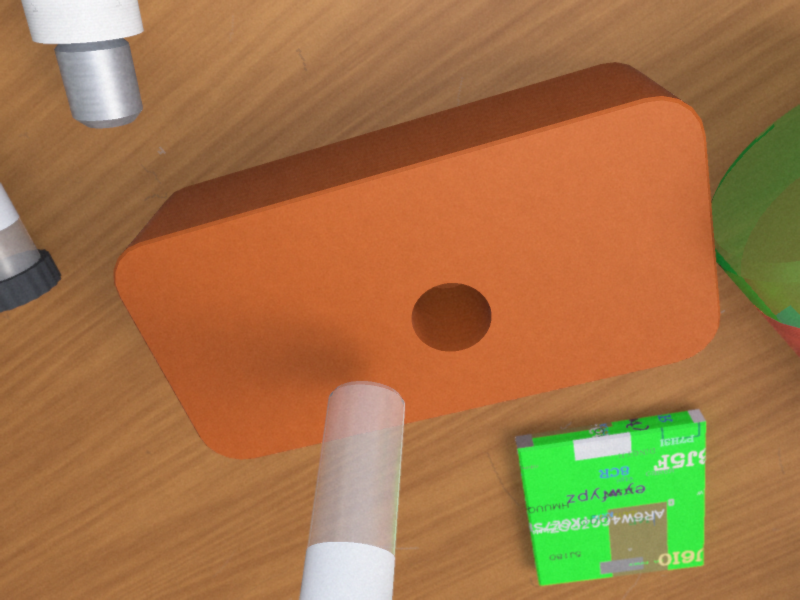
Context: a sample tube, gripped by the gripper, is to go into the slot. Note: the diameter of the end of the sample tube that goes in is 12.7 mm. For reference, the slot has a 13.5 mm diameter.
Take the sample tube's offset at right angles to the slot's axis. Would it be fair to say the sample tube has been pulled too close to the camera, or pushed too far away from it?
pushed
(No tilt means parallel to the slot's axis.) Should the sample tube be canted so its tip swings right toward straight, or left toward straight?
Left
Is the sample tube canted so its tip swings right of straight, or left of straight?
Right
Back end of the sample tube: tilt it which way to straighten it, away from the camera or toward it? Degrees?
Toward the camera, 25°
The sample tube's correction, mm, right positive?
14 mm
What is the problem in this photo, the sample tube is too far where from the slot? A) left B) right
A
